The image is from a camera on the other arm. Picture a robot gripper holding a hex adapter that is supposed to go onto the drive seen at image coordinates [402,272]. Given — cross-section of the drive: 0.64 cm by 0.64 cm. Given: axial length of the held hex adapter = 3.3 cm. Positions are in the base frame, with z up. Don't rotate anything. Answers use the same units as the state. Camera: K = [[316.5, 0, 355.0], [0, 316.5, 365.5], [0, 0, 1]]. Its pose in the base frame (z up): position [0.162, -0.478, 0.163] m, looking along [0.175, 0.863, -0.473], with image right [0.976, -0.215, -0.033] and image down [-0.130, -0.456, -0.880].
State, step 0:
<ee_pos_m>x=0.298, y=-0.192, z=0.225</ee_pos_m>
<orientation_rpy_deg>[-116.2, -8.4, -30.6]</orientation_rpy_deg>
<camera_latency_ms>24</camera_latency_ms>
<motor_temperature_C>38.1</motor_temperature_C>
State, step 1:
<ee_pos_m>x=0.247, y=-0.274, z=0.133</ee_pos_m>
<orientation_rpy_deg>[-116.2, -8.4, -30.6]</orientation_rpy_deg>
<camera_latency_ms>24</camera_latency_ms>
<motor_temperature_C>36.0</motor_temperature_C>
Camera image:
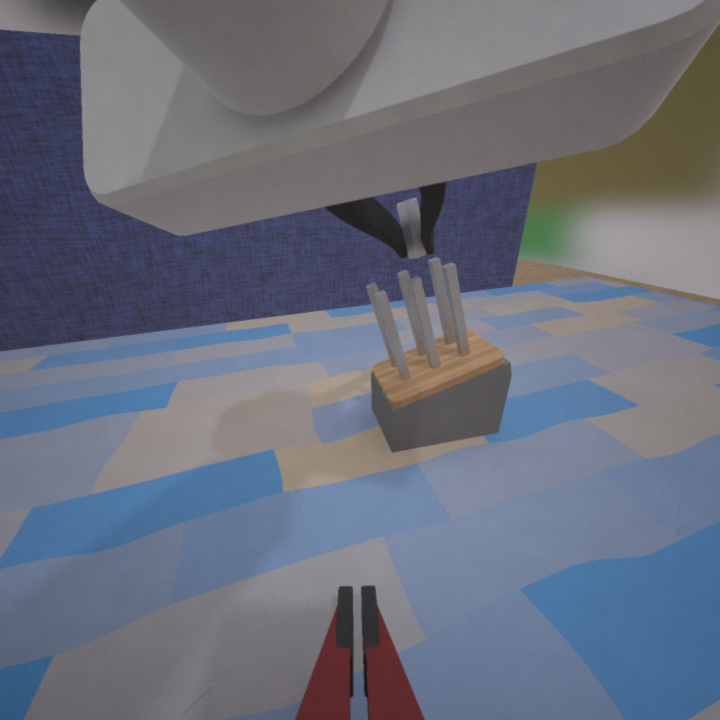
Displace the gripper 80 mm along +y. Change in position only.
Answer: x=0.000, y=0.080, z=0.000
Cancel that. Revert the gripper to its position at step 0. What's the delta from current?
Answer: x=0.051, y=0.082, z=0.092
